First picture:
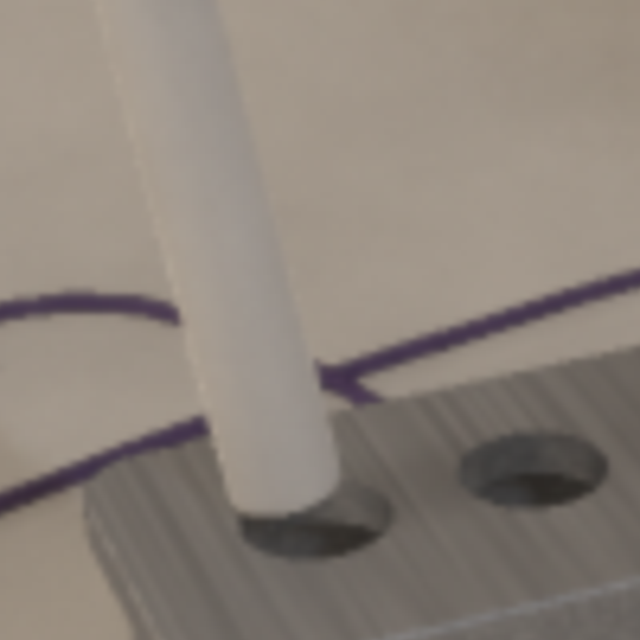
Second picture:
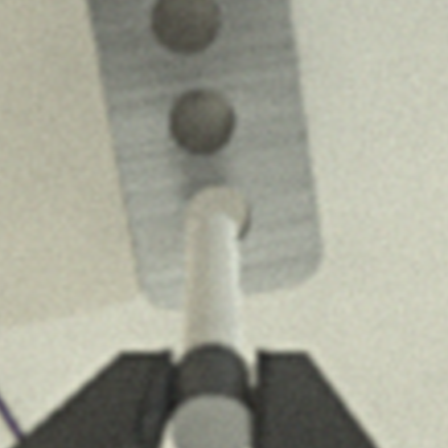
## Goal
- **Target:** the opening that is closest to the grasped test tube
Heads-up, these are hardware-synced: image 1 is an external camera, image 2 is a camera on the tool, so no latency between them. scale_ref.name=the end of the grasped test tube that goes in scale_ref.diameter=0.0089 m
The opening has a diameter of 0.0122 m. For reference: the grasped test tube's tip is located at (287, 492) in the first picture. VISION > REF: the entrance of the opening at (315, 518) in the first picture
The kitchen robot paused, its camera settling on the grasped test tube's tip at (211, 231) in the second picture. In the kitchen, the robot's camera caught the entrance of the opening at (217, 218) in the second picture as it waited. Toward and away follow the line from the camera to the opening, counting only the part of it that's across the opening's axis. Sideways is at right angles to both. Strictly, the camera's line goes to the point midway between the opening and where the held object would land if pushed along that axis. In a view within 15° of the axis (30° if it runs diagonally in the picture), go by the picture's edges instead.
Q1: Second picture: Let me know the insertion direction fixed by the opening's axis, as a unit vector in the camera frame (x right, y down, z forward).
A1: [-0.21, -0.26, 0.94]
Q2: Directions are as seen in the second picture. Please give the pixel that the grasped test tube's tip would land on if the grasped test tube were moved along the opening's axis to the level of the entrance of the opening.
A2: (210, 228)
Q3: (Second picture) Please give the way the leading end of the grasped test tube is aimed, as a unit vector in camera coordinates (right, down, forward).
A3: [-0.07, -0.40, 0.91]
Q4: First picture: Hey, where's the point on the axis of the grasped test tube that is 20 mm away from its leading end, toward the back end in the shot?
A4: (225, 258)
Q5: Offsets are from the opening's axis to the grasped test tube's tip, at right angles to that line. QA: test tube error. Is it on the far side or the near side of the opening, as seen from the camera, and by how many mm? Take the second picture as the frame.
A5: Far side, 1.1 mm
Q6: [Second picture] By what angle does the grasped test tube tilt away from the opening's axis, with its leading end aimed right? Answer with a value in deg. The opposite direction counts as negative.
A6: +10.3
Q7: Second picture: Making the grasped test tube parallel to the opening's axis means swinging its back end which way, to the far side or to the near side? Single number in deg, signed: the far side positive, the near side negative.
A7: -4.8
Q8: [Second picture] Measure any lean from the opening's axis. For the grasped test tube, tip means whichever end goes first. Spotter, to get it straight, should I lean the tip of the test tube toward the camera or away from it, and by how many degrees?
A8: Away from the camera, 4.8°
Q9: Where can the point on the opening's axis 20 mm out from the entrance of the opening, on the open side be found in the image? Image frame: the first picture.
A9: (298, 291)
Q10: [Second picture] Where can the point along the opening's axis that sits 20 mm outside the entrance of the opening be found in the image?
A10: (234, 250)
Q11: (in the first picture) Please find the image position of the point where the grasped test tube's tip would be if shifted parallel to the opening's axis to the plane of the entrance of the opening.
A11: (289, 513)
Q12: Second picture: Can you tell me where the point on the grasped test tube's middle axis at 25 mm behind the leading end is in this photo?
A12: (211, 297)
